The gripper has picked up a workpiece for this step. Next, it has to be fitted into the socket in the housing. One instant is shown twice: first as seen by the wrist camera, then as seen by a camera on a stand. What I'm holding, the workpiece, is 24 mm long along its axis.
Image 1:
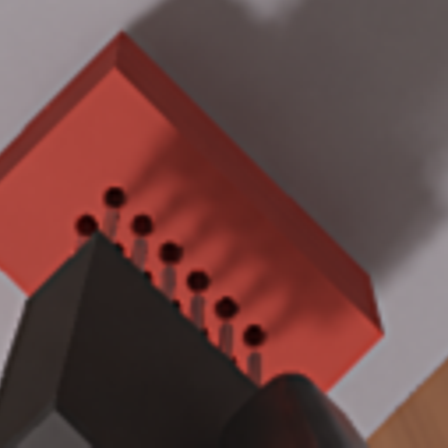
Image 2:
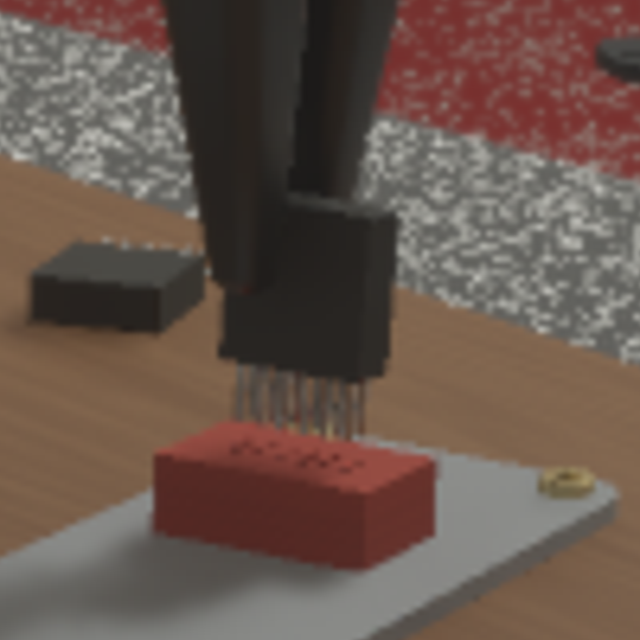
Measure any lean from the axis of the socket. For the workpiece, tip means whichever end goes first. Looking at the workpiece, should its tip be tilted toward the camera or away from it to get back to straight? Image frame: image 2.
away
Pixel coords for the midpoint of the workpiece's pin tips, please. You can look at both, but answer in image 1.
(169, 301)
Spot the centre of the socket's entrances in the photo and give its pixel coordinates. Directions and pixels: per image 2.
(296, 455)
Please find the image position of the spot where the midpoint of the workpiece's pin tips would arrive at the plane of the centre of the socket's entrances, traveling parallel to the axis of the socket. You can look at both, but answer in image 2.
(297, 455)
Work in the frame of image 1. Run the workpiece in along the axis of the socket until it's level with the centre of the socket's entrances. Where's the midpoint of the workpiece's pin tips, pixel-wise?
(170, 281)
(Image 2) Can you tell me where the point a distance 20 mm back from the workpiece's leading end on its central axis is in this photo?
(312, 241)
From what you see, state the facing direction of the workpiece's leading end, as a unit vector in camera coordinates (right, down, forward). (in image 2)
[-0.11, 0.98, 0.14]
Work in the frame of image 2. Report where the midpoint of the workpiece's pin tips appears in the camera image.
(298, 429)
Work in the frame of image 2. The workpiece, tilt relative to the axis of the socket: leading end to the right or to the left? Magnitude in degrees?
left, 2°
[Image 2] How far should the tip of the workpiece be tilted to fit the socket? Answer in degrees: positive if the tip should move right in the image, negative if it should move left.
+2°
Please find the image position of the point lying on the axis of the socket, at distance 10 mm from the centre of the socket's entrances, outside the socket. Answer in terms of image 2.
(300, 362)
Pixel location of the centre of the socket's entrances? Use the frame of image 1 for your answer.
(170, 281)
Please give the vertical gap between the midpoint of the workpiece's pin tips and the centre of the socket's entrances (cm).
0.28 cm
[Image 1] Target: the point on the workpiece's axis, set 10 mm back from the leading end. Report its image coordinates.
(156, 392)
